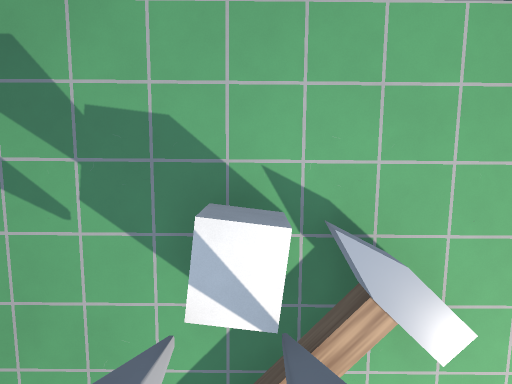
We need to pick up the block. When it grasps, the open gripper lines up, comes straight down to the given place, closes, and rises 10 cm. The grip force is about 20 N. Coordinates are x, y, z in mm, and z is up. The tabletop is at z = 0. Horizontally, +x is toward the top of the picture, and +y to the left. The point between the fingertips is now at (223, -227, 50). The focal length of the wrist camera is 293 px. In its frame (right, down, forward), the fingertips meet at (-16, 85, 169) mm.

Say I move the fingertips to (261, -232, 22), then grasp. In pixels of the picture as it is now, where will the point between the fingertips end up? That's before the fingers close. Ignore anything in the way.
(239, 258)

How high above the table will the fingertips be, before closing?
22 mm

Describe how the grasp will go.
It's held firmly, and lifts cleanly.

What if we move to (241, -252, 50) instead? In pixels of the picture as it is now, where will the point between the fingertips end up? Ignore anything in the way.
(272, 309)

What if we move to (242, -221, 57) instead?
(215, 313)
